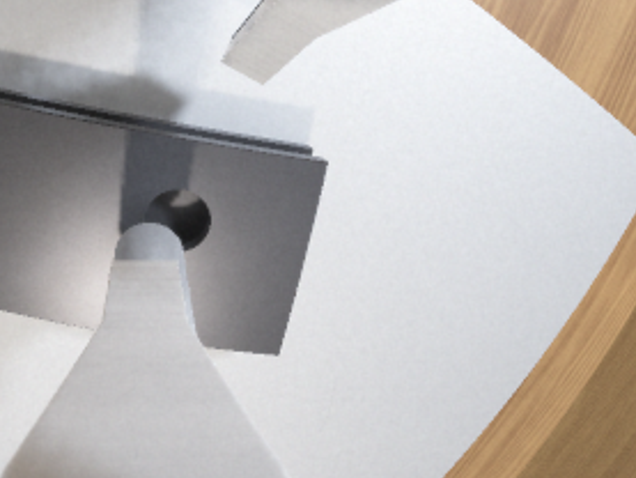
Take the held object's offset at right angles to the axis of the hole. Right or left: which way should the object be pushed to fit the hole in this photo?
It should be pushed to the right.
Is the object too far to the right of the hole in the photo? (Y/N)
N
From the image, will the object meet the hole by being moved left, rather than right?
No
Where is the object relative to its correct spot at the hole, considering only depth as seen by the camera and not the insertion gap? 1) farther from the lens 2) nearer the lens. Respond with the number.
1
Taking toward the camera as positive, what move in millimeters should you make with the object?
5 mm
